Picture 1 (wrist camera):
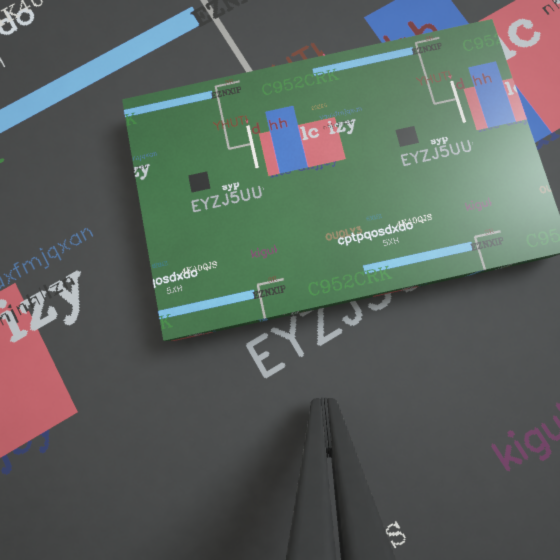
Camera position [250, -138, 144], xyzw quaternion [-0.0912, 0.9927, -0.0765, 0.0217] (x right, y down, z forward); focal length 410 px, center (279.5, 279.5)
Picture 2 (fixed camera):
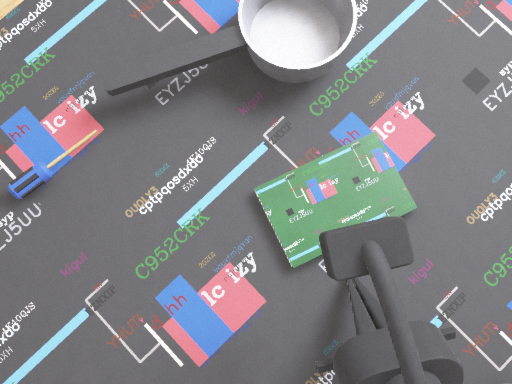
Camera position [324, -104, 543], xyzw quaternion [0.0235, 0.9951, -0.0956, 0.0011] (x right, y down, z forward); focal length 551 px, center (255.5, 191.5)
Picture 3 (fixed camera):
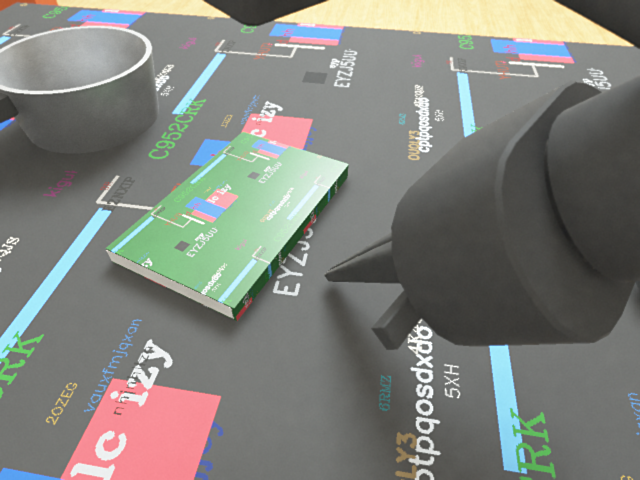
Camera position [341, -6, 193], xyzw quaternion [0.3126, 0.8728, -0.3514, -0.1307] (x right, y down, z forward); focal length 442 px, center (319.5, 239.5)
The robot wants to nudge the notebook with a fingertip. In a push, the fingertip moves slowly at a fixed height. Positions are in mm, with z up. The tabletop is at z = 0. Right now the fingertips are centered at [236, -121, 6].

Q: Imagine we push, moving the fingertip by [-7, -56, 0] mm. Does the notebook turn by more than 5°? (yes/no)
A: yes

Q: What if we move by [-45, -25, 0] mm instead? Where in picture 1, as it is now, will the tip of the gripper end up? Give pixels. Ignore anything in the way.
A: [472, 352]

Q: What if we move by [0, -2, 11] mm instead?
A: [327, 400]

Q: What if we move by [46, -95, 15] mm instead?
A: [238, 87]
